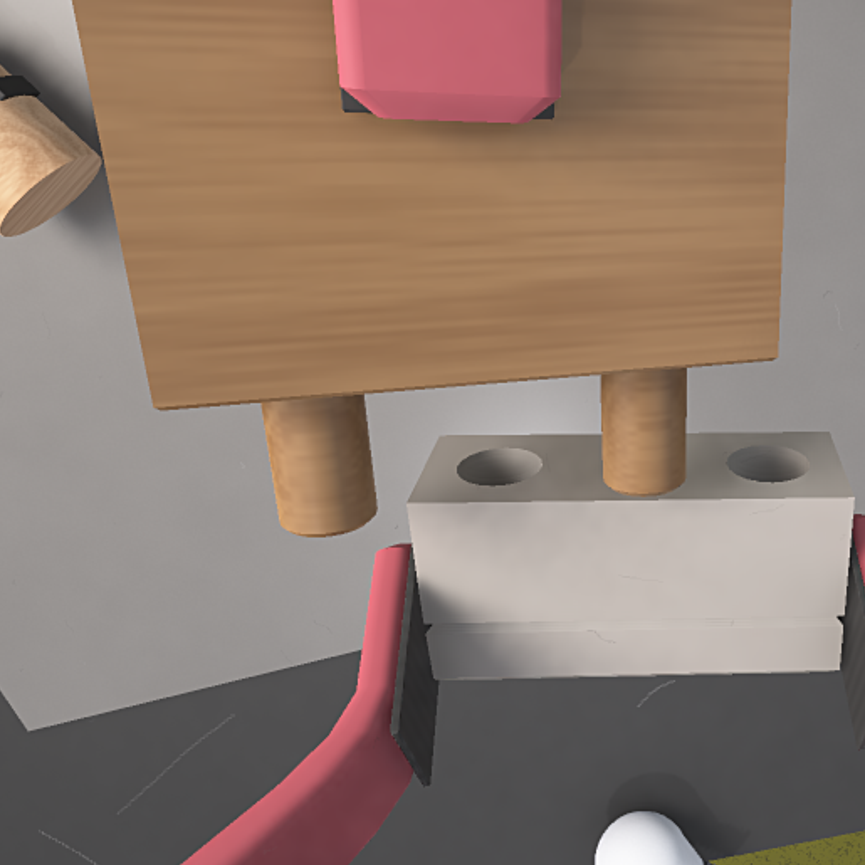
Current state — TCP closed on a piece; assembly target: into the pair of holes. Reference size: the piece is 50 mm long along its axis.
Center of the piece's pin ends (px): [495, 500]
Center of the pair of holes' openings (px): [634, 464]
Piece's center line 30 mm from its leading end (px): [472, 179]
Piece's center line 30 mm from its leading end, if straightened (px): [464, 183]
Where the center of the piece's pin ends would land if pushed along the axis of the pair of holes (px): [498, 528]
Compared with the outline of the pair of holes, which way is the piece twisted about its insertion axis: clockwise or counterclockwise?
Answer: It's twisted counterclockwise.
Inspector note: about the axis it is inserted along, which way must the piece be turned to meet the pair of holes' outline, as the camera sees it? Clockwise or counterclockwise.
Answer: clockwise
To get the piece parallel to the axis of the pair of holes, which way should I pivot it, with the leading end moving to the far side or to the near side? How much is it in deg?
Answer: Far side, 5°
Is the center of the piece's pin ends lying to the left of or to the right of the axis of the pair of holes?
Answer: Left
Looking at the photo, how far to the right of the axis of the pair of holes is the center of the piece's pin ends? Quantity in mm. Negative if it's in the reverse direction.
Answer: -14.5
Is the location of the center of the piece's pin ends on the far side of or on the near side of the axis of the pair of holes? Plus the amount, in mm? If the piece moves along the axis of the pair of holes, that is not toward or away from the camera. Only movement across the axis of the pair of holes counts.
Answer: Near side, 12.2 mm
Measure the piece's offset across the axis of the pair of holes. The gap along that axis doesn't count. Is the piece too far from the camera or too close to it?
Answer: Too close to the camera, by 12.2 mm.
